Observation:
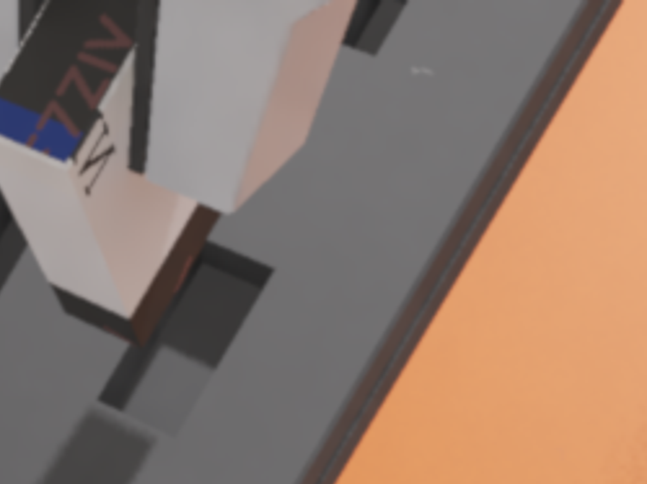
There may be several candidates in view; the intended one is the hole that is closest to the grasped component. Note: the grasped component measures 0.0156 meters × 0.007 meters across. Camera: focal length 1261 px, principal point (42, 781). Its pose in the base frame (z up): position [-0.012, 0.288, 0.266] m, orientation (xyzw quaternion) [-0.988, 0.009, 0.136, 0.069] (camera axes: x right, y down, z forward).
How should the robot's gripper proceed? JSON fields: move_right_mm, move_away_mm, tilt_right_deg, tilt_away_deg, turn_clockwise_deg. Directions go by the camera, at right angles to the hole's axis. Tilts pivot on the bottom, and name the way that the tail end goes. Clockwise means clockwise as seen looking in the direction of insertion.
{"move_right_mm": -0.3, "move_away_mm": 0.2, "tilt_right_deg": 0, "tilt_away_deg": 0, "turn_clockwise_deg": 0}
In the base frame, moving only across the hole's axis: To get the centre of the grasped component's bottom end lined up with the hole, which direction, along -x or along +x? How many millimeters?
0 mm
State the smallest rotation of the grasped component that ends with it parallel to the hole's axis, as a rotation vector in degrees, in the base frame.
[0, 0, 0]
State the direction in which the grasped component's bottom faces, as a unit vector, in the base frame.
[0.00, 0.00, -1.00]
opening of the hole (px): (184, 335)
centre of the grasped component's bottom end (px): (156, 242)
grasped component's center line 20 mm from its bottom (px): (96, 64)
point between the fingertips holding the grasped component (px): (120, 117)
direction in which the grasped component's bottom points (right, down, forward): [0.27, 0.13, 0.95]
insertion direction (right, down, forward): [0.27, 0.13, 0.95]
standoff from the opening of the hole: 15 mm
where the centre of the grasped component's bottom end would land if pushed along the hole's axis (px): (188, 335)
